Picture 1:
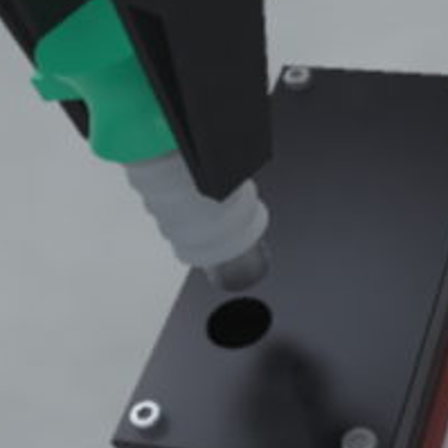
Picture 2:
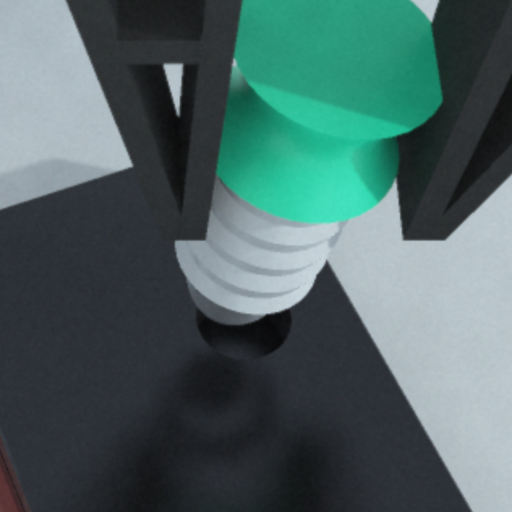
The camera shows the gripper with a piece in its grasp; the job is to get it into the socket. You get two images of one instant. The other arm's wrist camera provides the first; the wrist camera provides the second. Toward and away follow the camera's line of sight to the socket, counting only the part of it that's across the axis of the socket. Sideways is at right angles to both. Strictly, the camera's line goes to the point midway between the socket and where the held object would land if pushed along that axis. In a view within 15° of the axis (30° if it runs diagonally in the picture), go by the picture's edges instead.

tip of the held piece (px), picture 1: (243, 272)
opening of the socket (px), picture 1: (239, 322)
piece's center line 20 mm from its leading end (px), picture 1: (185, 169)
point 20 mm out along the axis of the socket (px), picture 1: (197, 237)
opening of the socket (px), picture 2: (243, 318)
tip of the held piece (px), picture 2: (228, 292)
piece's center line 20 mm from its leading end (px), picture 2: (274, 190)
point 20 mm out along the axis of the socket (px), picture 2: (261, 226)
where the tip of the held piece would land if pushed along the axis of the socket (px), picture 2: (220, 339)
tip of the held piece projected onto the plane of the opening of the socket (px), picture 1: (263, 317)

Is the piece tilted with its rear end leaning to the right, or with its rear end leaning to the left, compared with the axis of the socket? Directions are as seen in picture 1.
left

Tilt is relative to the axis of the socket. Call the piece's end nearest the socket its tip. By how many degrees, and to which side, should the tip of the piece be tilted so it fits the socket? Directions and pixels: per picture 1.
5° to the left

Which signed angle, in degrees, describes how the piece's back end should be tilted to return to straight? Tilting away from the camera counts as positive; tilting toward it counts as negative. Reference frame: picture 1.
-8°

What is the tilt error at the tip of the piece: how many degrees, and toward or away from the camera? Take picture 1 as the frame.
8° toward the camera

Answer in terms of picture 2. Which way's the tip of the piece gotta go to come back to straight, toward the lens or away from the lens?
Away

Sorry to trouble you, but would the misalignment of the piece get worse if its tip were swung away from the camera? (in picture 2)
No
